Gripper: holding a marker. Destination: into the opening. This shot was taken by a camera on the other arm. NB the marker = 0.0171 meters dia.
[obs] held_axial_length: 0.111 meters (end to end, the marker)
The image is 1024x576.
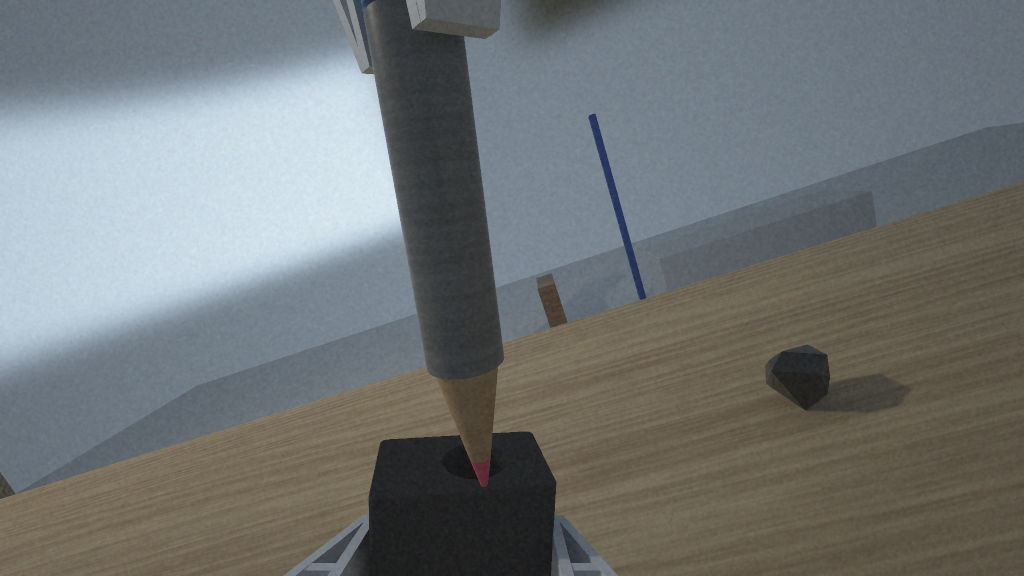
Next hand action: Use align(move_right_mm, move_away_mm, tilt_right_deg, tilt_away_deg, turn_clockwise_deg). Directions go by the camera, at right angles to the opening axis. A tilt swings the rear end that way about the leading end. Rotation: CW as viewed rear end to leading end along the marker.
align(-2.5, 14.7, 9, 6, 0)
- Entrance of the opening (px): [475, 460]
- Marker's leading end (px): [484, 484]
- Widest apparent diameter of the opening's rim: 65 px
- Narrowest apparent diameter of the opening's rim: 35 px
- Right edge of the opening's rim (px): [507, 460]
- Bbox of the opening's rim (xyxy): [442, 443, 507, 479]
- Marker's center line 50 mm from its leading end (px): [453, 283]
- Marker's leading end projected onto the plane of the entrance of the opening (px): [484, 493]
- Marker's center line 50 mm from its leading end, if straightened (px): [490, 277]
